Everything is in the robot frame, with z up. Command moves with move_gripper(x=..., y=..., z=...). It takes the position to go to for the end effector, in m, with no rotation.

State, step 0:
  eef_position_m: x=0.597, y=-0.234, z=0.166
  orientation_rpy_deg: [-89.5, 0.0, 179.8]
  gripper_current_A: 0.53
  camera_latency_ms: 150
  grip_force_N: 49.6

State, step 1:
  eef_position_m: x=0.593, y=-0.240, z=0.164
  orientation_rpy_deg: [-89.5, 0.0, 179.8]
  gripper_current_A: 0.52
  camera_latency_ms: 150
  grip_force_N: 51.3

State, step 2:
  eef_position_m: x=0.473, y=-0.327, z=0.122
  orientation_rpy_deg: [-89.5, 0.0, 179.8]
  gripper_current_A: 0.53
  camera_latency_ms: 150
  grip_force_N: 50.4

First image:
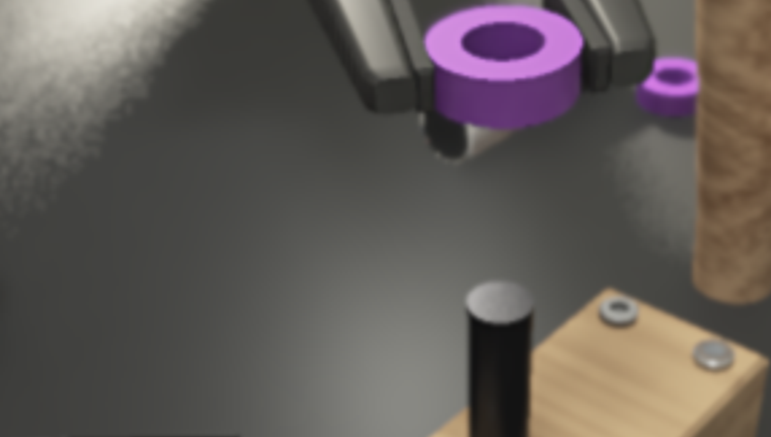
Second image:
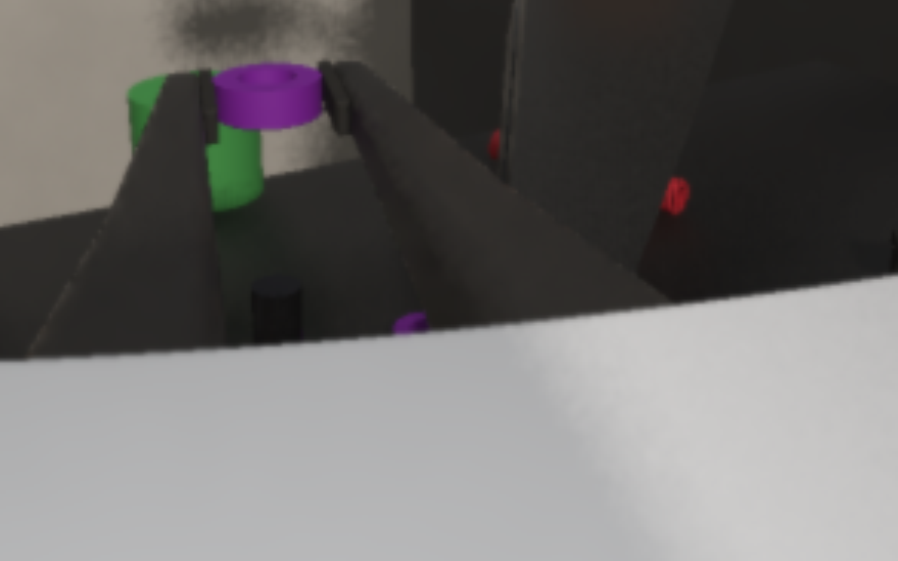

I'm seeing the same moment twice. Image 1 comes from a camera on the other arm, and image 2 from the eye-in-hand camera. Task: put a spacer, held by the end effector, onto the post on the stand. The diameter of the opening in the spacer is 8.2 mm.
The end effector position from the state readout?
x=0.473, y=-0.327, z=0.122
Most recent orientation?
[-89.5, 0.0, 179.8]
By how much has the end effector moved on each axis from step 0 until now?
x=-0.124, y=-0.093, z=-0.044
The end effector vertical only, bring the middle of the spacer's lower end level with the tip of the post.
move_gripper(x=0.473, y=-0.327, z=0.096)
